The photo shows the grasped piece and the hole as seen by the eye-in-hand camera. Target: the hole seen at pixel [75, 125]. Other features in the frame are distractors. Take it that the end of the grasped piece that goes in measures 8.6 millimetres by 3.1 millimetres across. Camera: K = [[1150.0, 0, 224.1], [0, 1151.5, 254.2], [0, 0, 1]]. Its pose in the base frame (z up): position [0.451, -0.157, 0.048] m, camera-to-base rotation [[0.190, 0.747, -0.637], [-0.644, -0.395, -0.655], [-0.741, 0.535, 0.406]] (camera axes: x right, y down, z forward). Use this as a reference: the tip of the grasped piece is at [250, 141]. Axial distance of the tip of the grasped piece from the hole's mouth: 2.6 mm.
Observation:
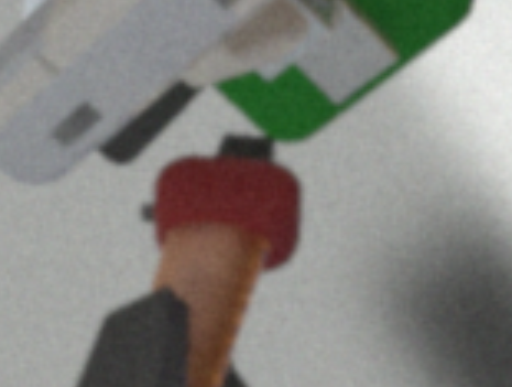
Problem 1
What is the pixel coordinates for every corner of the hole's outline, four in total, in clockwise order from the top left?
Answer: [47, 133], [85, 100], [104, 116], [66, 149]

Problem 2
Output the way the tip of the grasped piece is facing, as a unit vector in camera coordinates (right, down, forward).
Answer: [0.17, -0.55, 0.82]

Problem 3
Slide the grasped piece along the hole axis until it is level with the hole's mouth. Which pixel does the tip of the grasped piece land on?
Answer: [251, 133]

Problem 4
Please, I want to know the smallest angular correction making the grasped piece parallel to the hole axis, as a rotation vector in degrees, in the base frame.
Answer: [0, 1, -6]

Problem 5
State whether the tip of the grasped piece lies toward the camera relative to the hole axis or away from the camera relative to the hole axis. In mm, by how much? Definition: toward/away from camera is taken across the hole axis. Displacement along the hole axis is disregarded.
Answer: 7 mm toward

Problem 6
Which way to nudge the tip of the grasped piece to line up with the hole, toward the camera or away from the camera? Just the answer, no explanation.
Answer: away

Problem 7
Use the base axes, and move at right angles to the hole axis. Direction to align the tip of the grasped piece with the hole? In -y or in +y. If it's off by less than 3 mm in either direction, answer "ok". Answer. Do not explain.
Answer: +y

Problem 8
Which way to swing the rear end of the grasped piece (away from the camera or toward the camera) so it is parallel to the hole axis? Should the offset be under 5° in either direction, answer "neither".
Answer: neither

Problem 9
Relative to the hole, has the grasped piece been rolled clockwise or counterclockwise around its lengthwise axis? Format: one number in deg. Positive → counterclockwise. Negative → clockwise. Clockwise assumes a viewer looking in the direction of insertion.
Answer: -44.5

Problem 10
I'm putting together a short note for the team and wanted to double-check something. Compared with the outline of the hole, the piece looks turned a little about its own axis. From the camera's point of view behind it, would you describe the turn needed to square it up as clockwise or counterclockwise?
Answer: Counterclockwise

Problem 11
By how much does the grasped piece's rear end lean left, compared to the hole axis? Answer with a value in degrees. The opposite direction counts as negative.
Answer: 5.7

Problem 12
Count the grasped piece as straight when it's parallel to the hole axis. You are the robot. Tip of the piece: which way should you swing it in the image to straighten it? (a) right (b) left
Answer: b

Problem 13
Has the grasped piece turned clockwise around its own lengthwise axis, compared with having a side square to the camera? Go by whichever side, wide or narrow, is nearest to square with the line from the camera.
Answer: no

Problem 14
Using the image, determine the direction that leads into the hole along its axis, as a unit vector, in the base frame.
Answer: [-0.94, -0.33, -0.08]
